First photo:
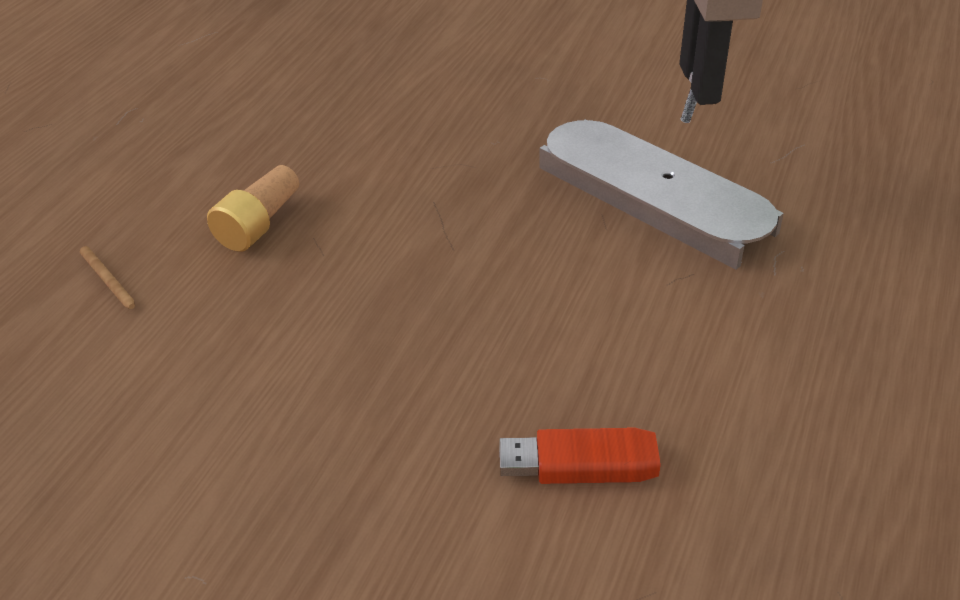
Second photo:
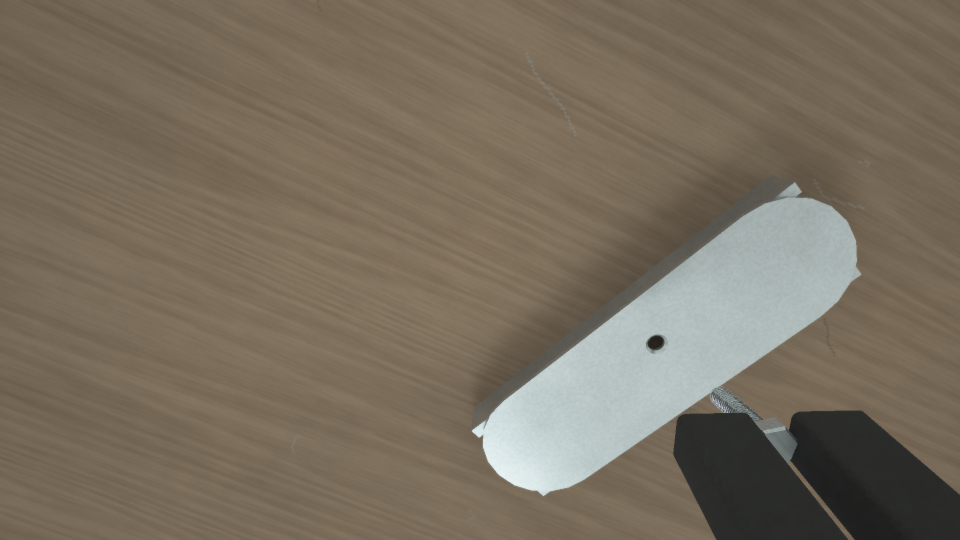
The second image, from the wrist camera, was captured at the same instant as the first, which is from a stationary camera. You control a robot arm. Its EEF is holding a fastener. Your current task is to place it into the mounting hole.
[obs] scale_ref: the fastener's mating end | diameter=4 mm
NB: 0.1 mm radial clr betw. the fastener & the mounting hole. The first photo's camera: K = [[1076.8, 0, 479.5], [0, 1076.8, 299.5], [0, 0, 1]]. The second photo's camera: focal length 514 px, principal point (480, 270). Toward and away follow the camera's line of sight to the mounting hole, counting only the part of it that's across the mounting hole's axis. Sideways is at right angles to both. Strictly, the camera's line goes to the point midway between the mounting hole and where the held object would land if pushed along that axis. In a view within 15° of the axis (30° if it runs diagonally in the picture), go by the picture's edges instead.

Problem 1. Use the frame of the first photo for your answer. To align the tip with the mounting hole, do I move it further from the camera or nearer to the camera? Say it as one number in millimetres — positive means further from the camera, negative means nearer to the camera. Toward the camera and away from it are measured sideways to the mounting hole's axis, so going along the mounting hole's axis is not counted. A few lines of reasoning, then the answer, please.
The first photo: tip at (685, 120), mounting hole at (668, 174)
The second photo: tip at (719, 395), mounting hole at (656, 344)
Let g be the gap along the axis, d the offset away from the first photo's camera, and s the offset to the right in the first photo
s ≈ 4.1 mm
In the first photo it looks 21.4 mm out along the axis: 0.82 g + 0.57 d = 21.4
In the second photo it looks 14.3 mm out along the axis: 0.54 g - 0.65 d - 0.54 s = 14.3
Solving: g = 27.7 mm, d = -2.4 mm
So: 2.4
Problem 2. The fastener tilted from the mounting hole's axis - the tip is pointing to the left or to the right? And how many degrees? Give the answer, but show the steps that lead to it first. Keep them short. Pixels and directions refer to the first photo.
Tip at (685, 120)
10 mm back along its center line: (692, 98)
If it were straight, that would be at (688, 97)
The difference has a component of 4.6 px to the right
At about 2.67 px/mm, that's 4.6 / 2.67 = 1.7 mm
Its tail end leans asin(1.7 / 10) = 10° that way, so its tip points to the left
So: 10° left
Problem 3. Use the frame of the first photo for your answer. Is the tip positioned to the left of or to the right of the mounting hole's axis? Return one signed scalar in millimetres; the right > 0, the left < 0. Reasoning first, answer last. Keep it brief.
Tip at (685, 120), mounting hole at (668, 174)
Gap along the axis ≈ 27.7 mm
Pushed straight in, it lands at (677, 179)
Its miss has a component of 10.3 px to the right
Scale that way ≈ 2.51 px/mm
Offset = 10.3 / 2.51 = 4.1 mm
So: 4.1
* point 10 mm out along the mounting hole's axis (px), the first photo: (670, 154)
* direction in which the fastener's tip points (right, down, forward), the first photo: [-0.16, 0.74, 0.66]
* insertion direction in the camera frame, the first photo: [0.02, 0.74, 0.67]
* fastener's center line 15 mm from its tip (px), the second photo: (759, 431)
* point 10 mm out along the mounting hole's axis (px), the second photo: (670, 364)
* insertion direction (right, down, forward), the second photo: [0.01, -0.34, 0.94]
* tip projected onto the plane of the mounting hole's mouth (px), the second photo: (671, 332)
